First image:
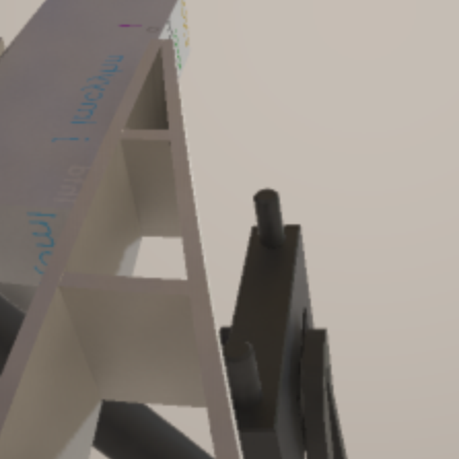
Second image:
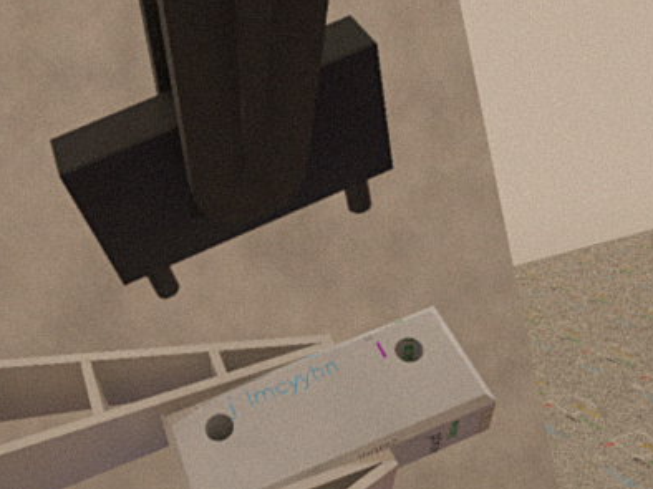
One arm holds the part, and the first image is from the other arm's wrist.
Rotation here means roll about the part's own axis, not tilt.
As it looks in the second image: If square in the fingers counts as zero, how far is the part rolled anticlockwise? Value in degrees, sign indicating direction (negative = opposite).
0
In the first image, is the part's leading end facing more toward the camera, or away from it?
Toward
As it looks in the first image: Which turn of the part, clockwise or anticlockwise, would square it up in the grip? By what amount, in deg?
0°
